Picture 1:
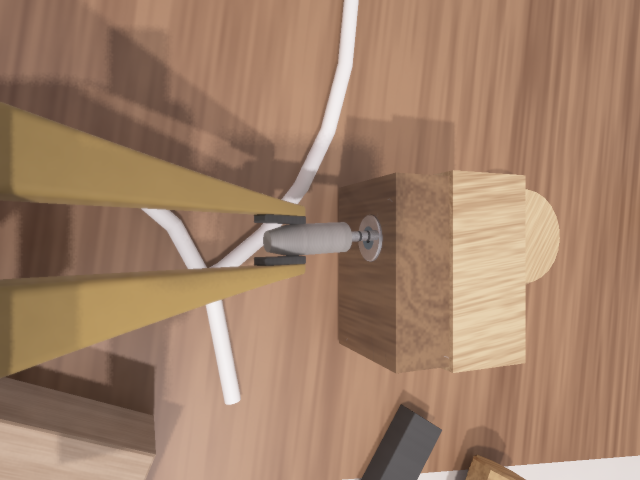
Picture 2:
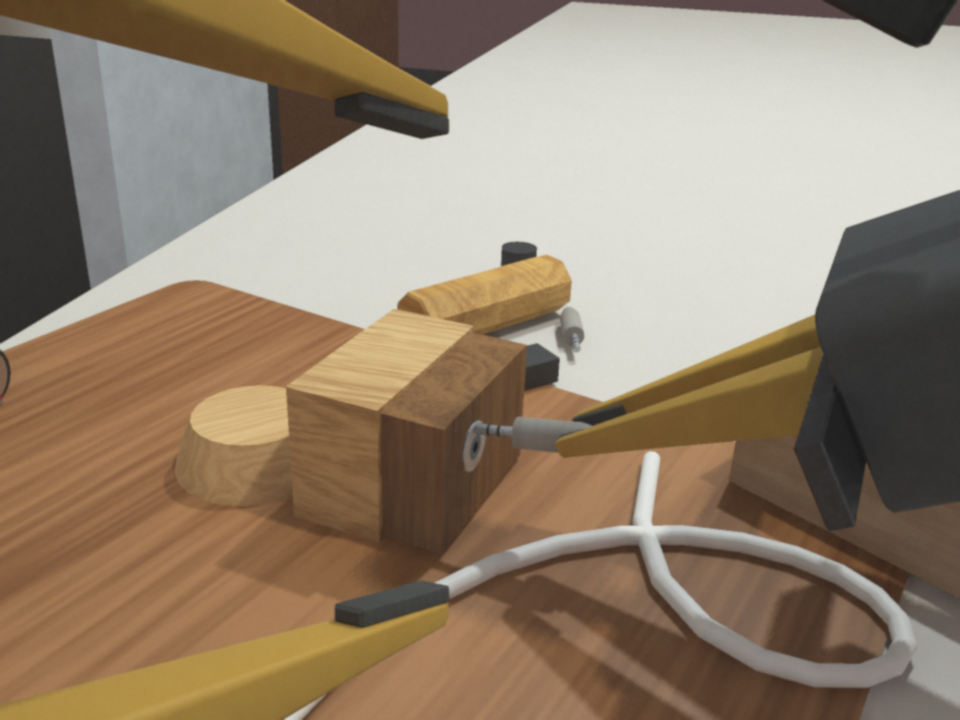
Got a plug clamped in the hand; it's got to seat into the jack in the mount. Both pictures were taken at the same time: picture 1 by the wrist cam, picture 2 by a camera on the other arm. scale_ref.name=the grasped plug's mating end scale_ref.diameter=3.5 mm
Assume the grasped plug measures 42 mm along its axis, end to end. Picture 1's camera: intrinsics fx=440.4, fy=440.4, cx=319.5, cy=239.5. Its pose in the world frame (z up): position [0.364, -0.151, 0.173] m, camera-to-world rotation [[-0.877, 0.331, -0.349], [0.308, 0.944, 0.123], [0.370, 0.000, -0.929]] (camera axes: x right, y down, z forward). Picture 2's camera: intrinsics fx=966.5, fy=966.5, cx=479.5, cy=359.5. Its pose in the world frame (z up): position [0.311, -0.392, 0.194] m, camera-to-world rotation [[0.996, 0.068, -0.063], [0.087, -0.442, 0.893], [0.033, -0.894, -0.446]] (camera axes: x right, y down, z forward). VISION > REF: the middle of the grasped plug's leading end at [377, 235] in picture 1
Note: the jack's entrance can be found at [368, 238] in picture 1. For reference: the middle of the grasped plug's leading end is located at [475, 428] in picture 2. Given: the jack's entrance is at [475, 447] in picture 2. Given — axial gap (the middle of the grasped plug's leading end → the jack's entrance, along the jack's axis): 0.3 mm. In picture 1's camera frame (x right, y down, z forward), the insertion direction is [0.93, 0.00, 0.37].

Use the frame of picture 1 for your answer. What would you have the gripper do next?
Swing the plug's rear end 3° up in the image and 8° away from the camera, pivoting on its tip. Move the plug 1.1 mm down in the image and 7.4 mm away from the camera. Then push it straight in.
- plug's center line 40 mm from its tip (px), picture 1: [272, 241]
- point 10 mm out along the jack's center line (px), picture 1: [343, 237]
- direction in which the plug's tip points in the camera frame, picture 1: [0.87, -0.05, 0.50]
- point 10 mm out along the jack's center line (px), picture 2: [503, 454]
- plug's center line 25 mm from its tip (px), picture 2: [550, 435]
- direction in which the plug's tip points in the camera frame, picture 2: [-0.93, -0.06, 0.37]
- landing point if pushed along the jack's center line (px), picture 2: [474, 428]
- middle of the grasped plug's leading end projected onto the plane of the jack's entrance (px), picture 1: [378, 235]
